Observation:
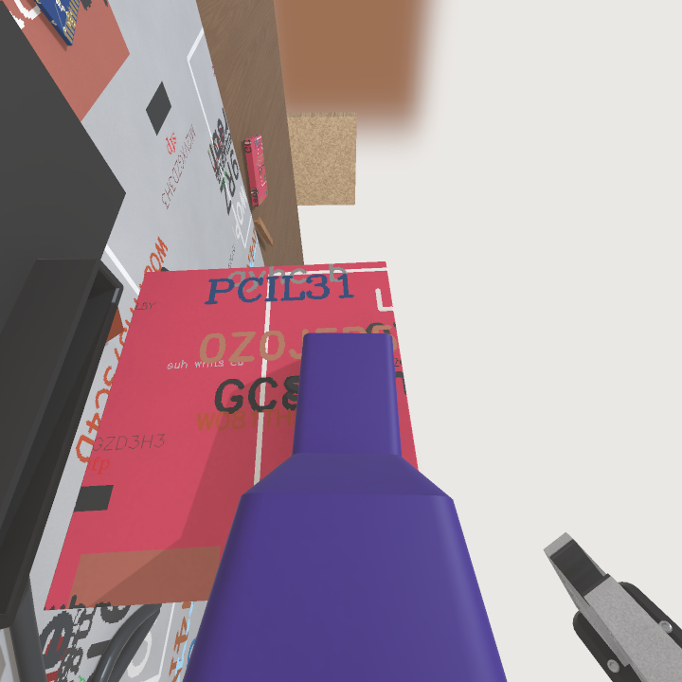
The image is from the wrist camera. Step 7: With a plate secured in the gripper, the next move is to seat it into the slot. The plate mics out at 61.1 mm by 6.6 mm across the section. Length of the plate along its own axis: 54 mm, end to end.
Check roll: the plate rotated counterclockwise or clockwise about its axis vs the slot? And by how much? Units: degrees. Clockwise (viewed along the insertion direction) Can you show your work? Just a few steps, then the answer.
Across its leading end, its midline runs from (58, 608) to (151, 281)
Matched to the slot, that would run from (68, 606) to (146, 275)
So it's rolled about 4° clockwise
=> 4° clockwise
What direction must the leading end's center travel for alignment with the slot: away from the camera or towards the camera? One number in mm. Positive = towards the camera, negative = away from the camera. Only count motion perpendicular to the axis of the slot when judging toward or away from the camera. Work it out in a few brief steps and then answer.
Leading end at (115, 407), slot at (61, 413)
Gap along the axis ≈ 9.8 mm
Pushed straight in, it lands at (63, 407)
Its miss has a component of 1.2 px away from the camera
Scale that way ≈ 4.02 px/mm
Offset = 1.2 / 4.02 = 0.3 mm
=> 0.3
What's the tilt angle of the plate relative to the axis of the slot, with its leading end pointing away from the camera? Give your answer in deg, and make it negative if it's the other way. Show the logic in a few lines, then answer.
If it were straight, the plate would be seen about 59° from end-on
It's seen about 60° from end-on
Its tail end leans 60 - 59 = 1° away from the camera, so its leading end points towards the camera
=> -1
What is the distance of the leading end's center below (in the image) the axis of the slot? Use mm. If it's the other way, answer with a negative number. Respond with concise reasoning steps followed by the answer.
Leading end at (115, 407), slot at (61, 413)
Gap along the axis ≈ 9.8 mm
Pushed straight in, it lands at (63, 407)
Its miss has a component of 6.5 px up in the image
Scale that way ≈ 5.53 px/mm
Offset = 6.5 / 5.53 = 1.2 mm
=> -1.2
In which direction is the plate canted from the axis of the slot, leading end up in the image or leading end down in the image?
down
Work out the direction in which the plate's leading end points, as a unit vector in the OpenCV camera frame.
[-1.00, 0.05, -0.02]
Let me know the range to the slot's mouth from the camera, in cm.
8.7 cm
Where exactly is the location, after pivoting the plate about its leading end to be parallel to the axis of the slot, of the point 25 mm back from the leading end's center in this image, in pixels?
(249, 406)
